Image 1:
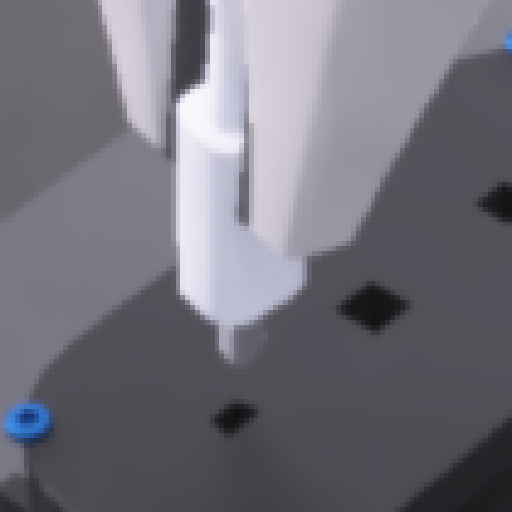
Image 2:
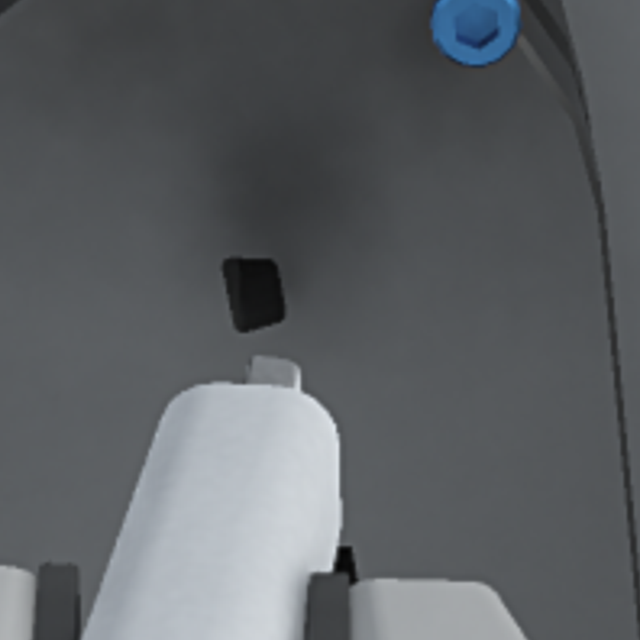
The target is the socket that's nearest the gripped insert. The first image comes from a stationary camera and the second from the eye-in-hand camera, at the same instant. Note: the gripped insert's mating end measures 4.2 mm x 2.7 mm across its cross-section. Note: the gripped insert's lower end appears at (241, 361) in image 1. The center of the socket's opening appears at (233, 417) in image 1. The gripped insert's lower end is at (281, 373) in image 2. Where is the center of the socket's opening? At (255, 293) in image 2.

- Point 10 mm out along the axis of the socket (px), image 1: (228, 339)
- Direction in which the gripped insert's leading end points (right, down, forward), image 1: [-0.05, 0.68, 0.73]
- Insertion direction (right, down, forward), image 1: [0.01, 0.74, 0.68]
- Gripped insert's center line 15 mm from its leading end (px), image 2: (239, 521)
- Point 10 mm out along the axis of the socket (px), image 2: (245, 384)
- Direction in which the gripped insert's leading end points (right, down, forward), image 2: [0.13, -0.59, 0.80]
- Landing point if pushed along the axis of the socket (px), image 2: (284, 333)
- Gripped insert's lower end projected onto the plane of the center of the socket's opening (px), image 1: (244, 396)
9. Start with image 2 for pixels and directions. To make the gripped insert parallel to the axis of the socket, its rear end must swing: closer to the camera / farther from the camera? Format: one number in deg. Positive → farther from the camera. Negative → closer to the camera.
0.1
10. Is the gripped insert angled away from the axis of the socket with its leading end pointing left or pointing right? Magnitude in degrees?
5.5 deg right
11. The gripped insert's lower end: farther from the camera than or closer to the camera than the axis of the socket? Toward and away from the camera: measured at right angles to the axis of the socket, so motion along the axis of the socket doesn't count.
Farther
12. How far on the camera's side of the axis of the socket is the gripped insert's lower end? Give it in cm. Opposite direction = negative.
-0.2
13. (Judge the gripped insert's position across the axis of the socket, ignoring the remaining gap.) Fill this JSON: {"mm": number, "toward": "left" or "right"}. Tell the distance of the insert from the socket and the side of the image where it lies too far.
{"mm": 2, "toward": "right"}
